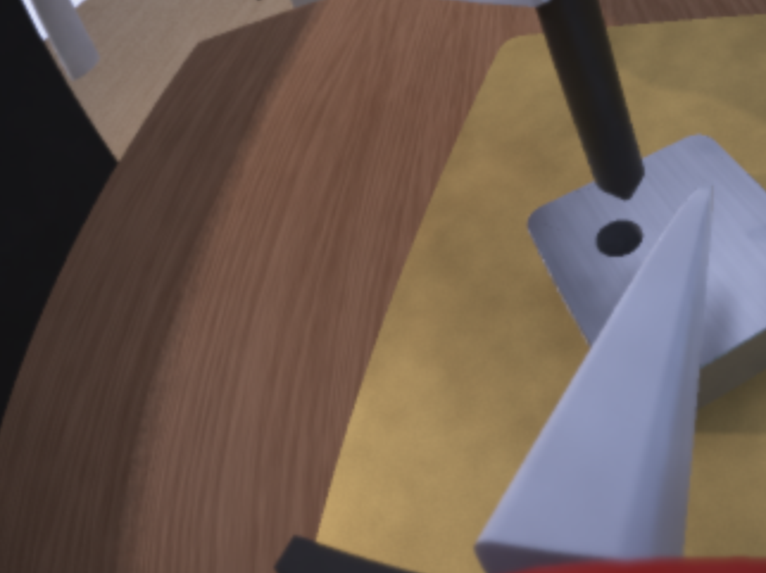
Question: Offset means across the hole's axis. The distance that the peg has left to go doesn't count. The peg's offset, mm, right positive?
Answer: 5.3 mm

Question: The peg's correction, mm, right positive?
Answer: -5.3 mm

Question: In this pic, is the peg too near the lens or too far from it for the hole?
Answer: Too near

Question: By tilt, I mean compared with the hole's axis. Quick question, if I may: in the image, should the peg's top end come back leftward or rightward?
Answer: It should come back 2° rightward.
